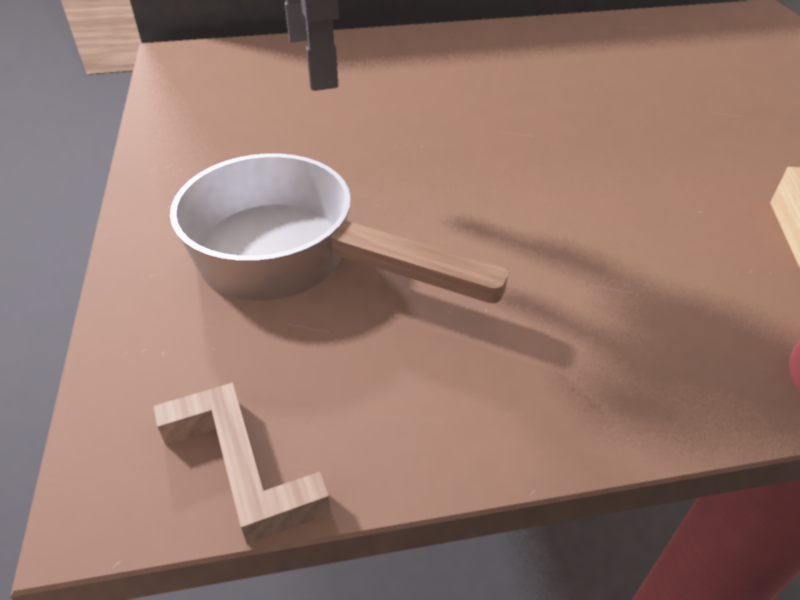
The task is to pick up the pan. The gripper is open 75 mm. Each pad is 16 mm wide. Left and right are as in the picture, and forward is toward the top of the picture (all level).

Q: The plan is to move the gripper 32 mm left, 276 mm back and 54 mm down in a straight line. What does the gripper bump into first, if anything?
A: Nothing
